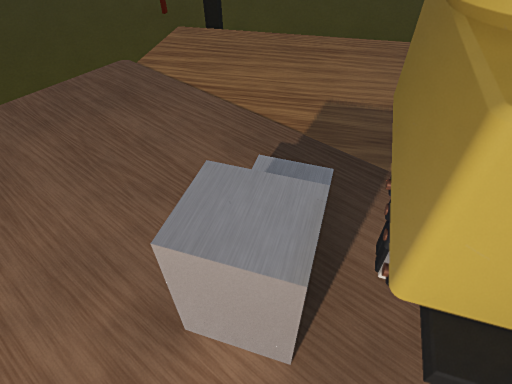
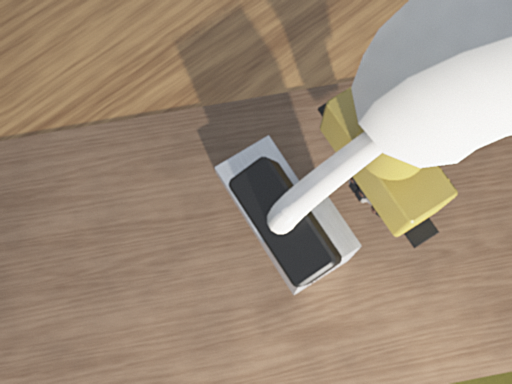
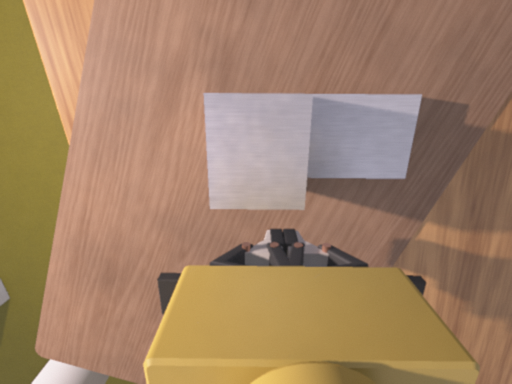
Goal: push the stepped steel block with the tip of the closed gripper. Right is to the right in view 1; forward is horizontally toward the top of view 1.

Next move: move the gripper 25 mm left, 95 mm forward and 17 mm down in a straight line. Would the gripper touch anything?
Yes
